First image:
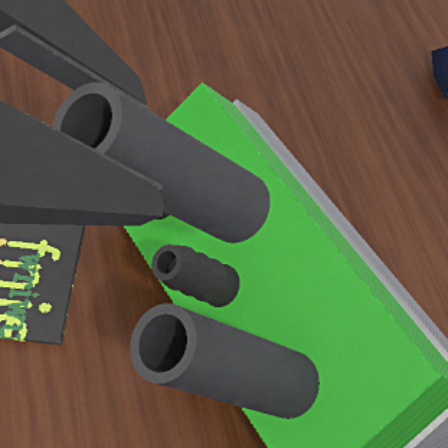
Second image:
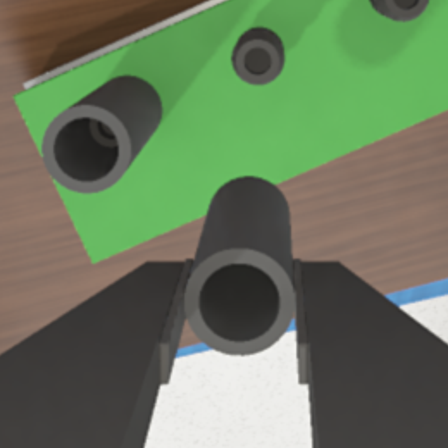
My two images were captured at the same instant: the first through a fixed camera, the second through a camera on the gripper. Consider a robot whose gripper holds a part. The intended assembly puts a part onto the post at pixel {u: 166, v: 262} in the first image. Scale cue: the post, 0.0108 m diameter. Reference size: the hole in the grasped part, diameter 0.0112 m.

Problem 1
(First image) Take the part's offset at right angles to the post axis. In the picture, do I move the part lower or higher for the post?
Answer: Move it lower in the picture.
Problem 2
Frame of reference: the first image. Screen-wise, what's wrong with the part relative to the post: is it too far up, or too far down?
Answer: It's too far up on the screen.
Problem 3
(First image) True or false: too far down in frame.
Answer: False
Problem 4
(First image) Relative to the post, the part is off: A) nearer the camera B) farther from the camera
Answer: A
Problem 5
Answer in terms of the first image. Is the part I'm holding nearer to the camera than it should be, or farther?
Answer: It's nearer than it should be.
